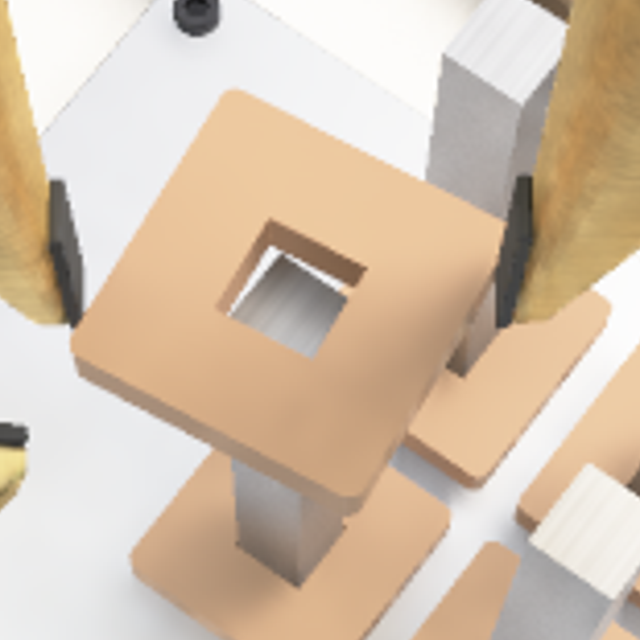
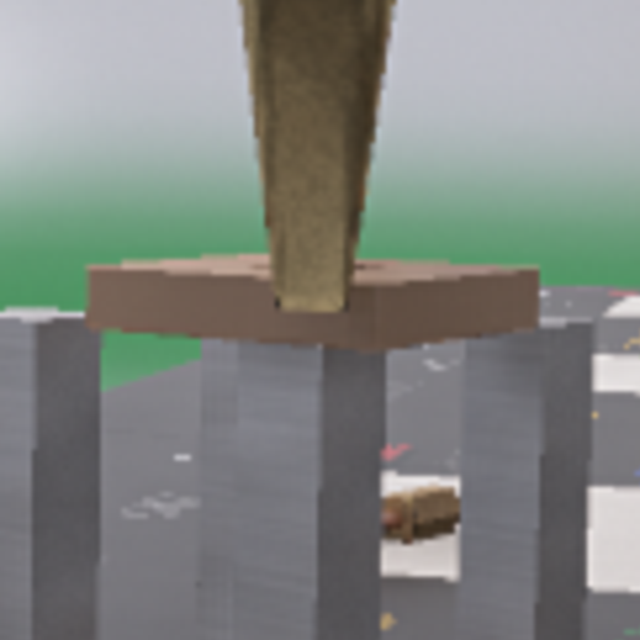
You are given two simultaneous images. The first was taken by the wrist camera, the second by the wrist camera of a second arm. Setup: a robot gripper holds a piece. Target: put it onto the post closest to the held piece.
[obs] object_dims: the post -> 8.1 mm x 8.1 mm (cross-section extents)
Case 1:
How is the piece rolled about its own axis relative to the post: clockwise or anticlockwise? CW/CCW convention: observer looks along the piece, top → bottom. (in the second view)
Anticlockwise

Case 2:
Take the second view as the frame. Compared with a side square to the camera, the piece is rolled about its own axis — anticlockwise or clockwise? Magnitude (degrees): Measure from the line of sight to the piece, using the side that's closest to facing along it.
Clockwise, 31°

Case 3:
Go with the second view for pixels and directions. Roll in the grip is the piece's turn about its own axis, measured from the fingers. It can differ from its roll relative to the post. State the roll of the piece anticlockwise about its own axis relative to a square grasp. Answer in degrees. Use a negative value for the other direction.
-29
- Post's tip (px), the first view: [290, 317]
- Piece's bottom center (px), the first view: [290, 314]
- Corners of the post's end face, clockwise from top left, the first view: [280, 251], [361, 307], [300, 383], [220, 326]
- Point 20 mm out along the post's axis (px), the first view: [290, 194]
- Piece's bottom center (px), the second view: [316, 328]
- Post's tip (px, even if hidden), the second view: [313, 340]
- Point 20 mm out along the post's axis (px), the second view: [319, 76]
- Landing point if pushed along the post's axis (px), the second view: [315, 340]
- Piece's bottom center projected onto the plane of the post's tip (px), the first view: [290, 319]
